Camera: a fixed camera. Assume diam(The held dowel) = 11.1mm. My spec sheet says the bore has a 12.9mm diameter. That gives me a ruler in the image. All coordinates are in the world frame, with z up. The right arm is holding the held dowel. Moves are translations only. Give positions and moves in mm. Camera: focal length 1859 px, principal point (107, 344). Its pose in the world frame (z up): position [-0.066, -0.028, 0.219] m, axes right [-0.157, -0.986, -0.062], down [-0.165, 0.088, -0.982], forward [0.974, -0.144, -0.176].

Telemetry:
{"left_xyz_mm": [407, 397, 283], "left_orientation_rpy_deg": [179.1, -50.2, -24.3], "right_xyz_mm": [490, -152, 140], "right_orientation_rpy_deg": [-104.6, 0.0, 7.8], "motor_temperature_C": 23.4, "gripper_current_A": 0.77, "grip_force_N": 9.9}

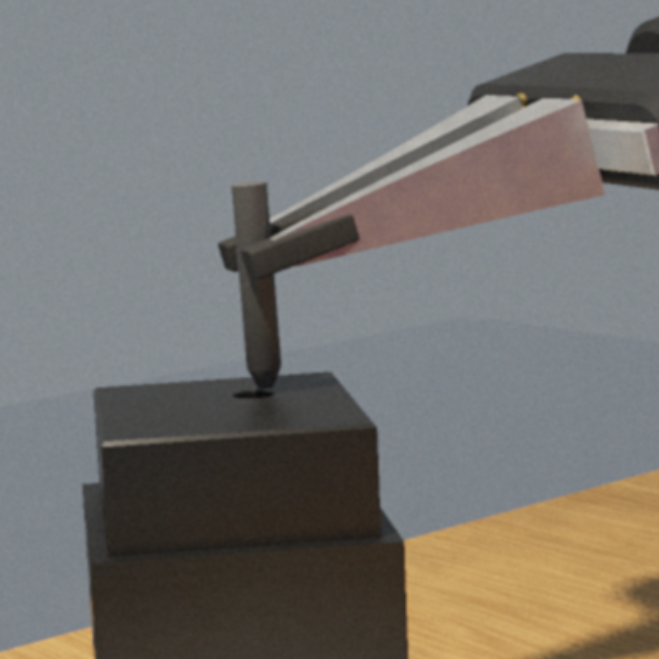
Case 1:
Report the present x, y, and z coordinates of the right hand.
[490, -152, 140]
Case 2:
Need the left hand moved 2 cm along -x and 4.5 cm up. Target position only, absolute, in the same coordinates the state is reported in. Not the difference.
[387, 397, 328]
